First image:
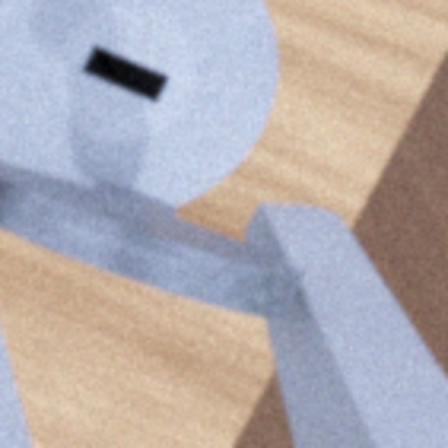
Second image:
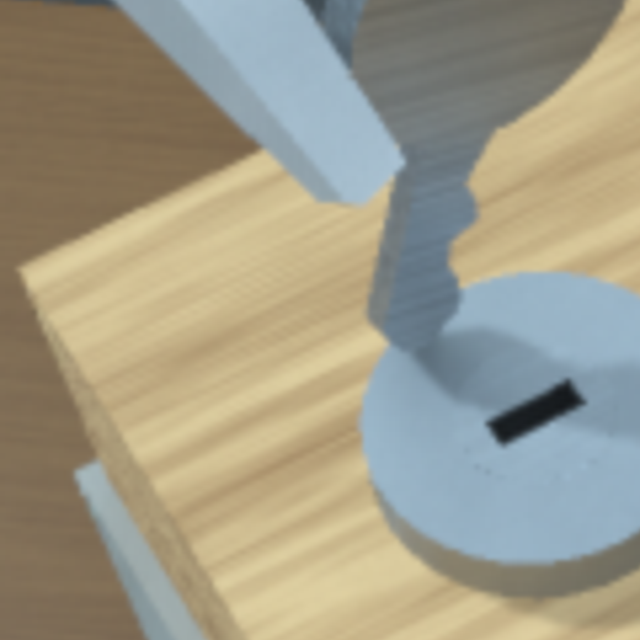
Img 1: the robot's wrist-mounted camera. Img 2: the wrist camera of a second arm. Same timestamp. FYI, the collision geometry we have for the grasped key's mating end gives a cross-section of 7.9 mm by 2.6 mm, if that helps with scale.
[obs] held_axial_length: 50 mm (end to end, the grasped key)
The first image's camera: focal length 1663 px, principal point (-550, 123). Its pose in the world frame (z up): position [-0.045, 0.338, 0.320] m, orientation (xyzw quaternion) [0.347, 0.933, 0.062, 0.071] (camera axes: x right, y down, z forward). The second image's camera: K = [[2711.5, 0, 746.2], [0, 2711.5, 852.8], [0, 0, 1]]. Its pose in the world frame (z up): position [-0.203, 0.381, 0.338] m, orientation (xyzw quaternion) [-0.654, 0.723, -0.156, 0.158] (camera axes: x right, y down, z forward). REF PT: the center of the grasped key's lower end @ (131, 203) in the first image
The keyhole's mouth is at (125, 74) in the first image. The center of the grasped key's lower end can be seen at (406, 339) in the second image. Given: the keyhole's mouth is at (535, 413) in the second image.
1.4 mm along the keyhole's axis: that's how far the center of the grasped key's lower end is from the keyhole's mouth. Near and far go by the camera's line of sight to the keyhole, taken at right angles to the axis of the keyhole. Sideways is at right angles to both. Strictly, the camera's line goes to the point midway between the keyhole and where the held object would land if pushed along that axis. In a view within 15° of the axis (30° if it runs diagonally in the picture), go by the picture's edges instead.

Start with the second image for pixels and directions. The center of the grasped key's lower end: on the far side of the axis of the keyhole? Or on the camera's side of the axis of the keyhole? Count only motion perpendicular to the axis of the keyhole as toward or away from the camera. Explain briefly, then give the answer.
The second image: tip at (406, 339), keyhole at (535, 413)
The first image: tip at (131, 203), keyhole at (125, 74)
Let g be the gap along the axis, d the offset away from the second image's camera, and s the offset to the right in the second image
s ≈ -9.5 mm
In the second image it looks 7.8 mm out along the axis: 0.58 g + 0.82 d + 0.03 s = 7.8
In the first image it looks 11.5 mm across the axis (down is positive): 0.94 d - 0.33 s = 11.5
Solving: g = 1.4 mm, d = 8.9 mm
So: Far side

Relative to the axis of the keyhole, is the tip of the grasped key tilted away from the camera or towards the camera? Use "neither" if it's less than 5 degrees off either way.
Towards

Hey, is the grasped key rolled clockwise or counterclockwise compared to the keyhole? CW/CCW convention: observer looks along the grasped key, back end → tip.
Counterclockwise

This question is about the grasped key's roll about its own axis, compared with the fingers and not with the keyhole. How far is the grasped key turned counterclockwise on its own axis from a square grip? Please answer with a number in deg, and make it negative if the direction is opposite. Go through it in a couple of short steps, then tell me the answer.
Across its tip, its midline runs from (394, 342) to (417, 335)
Square in the fingers, that would run from (397, 345) to (415, 332)
So it's rolled about 16° clockwise
So: -16

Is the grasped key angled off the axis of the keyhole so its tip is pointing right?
No

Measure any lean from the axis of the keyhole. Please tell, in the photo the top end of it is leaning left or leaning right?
right
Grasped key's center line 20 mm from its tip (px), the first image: (126, 218)
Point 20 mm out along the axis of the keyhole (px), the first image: (194, 104)
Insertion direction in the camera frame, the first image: [0.09, -0.16, 0.98]
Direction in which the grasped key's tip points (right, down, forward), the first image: [0.40, -0.03, 0.92]
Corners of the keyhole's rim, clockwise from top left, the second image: (484, 422), (569, 378), (587, 403), (501, 448)
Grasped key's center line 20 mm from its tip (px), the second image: (448, 156)
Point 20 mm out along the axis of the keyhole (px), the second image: (511, 263)
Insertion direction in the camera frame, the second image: [0.02, 0.43, 0.90]
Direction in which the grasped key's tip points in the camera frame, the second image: [-0.26, 0.57, 0.78]
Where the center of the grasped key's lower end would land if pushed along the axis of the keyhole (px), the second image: (408, 349)
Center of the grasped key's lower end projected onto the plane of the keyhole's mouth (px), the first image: (127, 200)
